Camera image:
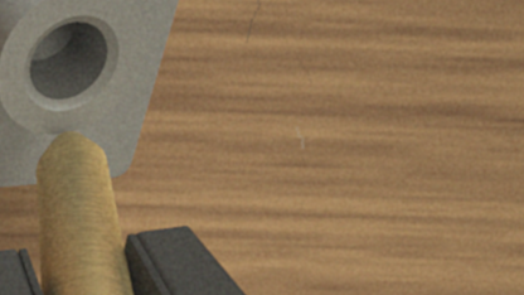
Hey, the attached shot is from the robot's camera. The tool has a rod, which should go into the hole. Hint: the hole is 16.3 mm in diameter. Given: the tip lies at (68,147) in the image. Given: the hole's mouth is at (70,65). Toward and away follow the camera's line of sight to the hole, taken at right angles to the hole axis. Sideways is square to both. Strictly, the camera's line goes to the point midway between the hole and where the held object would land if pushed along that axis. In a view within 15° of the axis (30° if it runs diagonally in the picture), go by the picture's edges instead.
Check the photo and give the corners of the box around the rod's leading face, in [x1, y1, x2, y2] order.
[50, 131, 86, 162]

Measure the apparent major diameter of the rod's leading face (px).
38 px

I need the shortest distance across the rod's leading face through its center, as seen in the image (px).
30 px

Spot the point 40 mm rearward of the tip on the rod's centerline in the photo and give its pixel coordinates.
(82,264)

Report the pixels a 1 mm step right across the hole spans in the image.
5.4

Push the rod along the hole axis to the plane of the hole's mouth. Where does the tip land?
(64,140)

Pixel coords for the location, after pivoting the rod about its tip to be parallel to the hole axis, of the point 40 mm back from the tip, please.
(130,261)

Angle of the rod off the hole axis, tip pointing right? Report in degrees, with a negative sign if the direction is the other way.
+10.4

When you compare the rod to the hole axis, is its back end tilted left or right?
left

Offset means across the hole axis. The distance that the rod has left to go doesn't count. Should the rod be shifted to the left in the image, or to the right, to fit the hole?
It should be shifted to the right.

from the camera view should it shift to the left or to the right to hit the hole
to the right

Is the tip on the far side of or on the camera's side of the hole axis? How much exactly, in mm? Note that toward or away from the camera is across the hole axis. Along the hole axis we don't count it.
far side, 15 mm

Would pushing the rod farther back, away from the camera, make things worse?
Yes

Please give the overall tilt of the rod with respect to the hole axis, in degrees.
12.1°

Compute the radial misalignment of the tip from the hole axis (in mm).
17 mm
